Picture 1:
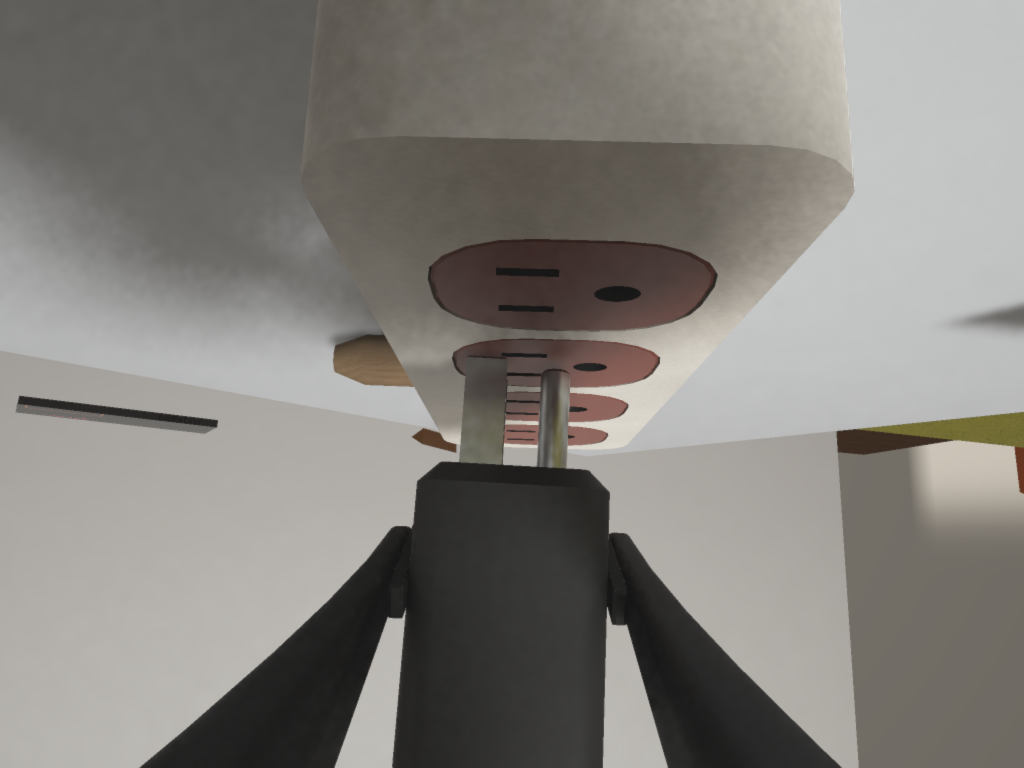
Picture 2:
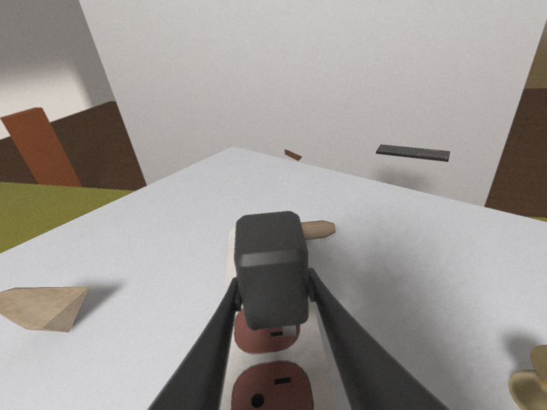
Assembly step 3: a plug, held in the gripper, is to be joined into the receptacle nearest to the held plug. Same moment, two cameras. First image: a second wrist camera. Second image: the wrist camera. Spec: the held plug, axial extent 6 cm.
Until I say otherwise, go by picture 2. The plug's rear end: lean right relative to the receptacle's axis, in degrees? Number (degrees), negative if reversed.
1
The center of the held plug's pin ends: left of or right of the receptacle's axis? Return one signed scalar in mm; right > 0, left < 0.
6
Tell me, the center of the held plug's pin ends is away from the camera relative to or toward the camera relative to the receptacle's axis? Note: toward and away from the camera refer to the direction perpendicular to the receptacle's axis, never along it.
toward
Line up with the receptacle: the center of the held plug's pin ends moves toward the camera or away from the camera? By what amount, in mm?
3 mm away
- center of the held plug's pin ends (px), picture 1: [519, 369]
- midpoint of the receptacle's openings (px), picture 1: [554, 366]
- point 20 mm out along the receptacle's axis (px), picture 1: [552, 487]
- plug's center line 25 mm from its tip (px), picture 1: [511, 525]
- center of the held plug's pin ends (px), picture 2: [278, 324]
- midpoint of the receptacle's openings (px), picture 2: [266, 324]
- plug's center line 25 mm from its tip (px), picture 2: [274, 291]
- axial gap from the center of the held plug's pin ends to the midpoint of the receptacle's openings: 1 mm
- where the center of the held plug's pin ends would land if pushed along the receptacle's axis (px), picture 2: [278, 326]
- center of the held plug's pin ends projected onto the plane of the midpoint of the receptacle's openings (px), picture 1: [520, 361]
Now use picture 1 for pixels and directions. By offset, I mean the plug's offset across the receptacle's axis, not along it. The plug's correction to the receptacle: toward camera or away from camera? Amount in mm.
Away from camera, 2 mm.
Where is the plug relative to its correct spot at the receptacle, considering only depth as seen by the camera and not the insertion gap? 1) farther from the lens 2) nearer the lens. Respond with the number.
2
